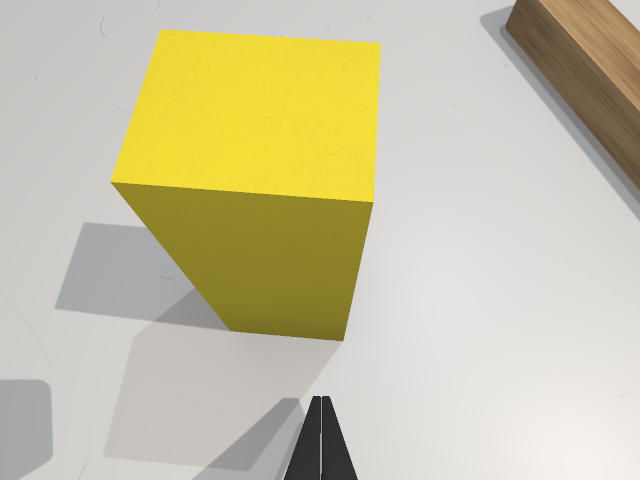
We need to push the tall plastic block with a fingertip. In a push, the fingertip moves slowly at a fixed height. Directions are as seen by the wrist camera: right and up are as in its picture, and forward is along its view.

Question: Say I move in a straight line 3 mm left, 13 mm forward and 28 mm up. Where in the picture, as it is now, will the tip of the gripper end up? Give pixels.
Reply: [310, 310]

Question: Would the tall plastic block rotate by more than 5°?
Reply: Yes.

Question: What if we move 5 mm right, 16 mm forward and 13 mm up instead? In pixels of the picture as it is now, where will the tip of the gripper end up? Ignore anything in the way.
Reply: [337, 351]
